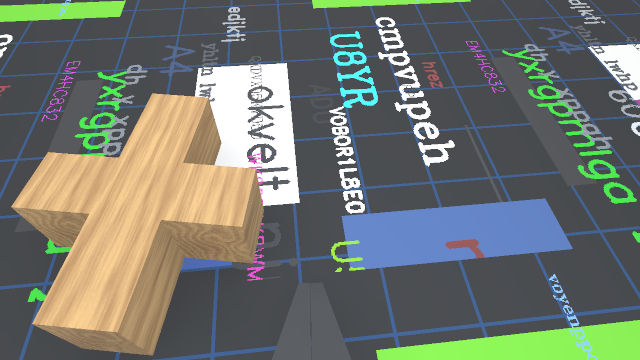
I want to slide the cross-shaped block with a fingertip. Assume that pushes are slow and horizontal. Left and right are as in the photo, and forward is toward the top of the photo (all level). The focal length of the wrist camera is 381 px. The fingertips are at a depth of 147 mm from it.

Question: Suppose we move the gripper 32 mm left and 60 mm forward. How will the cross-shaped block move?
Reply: It slides, and turns counterclockwise by about 25° (seen from above).

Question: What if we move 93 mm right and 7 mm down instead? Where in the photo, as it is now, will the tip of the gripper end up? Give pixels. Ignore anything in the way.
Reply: [541, 305]
